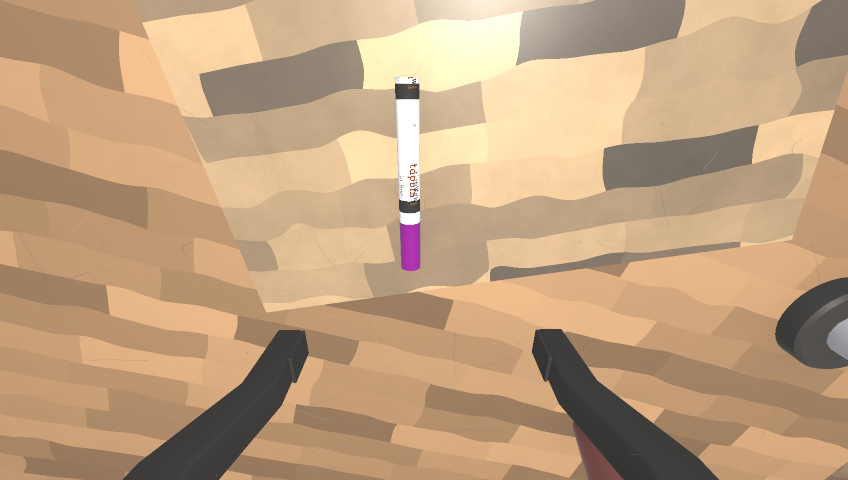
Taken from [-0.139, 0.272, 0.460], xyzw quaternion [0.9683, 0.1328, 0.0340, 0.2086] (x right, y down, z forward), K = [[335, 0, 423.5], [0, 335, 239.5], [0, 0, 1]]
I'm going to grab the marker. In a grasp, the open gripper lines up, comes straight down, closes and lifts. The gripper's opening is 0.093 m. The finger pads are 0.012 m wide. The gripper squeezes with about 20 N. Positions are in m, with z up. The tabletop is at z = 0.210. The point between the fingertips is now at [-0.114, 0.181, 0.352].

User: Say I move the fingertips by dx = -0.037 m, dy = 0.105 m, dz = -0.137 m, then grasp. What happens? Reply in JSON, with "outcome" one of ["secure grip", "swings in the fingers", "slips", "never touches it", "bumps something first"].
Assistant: {"outcome": "never touches it"}

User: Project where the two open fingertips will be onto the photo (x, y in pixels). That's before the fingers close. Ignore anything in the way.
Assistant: [335, 60] and [479, 60]

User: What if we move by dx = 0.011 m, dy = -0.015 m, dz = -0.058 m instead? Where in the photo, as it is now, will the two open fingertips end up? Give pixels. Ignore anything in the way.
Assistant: [353, 296] and [510, 296]

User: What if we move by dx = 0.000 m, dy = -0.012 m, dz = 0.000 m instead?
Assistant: [303, 362] and [522, 361]

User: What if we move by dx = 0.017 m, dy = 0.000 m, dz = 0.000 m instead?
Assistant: [347, 349] and [570, 348]

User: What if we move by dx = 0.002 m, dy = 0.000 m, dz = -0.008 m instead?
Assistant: [316, 329] and [531, 328]
